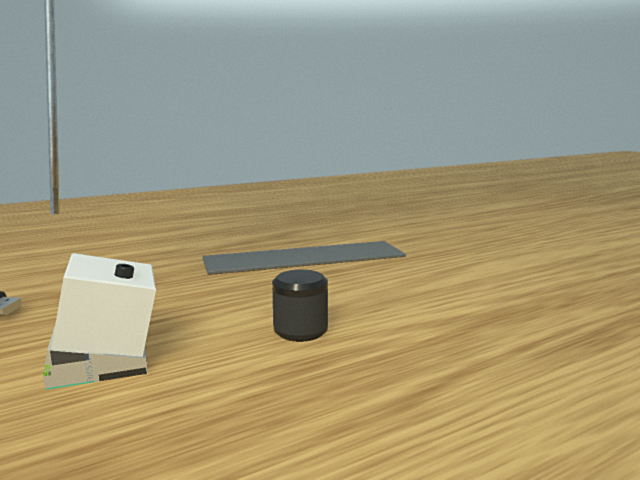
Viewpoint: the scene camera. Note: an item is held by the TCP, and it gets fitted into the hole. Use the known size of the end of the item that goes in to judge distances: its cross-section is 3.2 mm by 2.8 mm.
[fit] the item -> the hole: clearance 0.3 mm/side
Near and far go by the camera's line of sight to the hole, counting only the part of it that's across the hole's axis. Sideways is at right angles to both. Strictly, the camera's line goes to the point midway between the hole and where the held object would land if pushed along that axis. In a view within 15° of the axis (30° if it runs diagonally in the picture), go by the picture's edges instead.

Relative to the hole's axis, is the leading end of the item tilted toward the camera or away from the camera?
Toward

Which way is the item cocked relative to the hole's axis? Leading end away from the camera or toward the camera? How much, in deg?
5° toward

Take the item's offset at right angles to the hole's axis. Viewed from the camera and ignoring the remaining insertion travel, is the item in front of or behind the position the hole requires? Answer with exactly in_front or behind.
behind

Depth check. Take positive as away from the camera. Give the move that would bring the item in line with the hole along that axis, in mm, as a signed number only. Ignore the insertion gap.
-22

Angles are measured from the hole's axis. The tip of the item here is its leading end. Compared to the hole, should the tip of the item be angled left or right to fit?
Left.

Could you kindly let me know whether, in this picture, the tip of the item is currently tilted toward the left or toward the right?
The tip is tilted toward the right.

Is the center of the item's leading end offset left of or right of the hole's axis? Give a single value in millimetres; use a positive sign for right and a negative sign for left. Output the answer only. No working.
-27

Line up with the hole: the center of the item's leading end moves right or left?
Right

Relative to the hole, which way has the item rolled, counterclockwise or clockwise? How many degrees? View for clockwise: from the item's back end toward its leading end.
Hard to tell from this view: somewhere between 36° clockwise and 14° counterclockwise. A closer look or another angle would help.
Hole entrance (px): [125, 265]
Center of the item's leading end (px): [55, 214]
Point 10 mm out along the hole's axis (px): [130, 239]
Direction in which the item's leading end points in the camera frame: [-0.04, 0.99, 0.14]
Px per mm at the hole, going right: 2.9
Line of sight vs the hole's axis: 74°

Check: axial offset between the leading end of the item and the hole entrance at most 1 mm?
No
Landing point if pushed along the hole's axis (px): [50, 239]
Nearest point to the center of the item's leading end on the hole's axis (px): [130, 239]
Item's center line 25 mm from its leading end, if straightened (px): [65, 149]
